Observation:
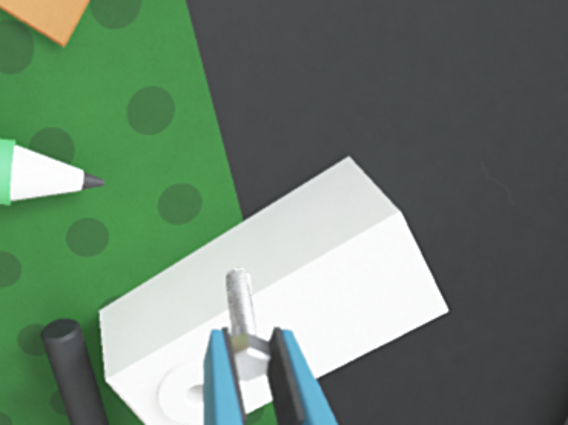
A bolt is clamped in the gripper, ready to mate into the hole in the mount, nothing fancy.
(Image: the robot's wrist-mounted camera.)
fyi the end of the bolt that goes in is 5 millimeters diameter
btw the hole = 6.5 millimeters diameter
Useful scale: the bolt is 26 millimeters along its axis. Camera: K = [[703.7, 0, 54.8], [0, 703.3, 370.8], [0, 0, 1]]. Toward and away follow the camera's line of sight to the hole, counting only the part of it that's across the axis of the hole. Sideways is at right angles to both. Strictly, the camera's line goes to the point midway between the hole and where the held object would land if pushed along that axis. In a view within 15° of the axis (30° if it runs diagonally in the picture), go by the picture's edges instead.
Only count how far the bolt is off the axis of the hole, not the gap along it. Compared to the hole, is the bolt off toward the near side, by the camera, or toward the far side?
Toward the near side, 39.2 mm.
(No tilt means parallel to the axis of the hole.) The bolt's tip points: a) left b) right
b
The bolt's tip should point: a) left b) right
a
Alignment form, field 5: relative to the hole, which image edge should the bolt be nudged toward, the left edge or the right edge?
Left edge
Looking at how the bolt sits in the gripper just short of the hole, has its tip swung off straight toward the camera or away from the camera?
Its tip has swung 7.1° toward the camera.
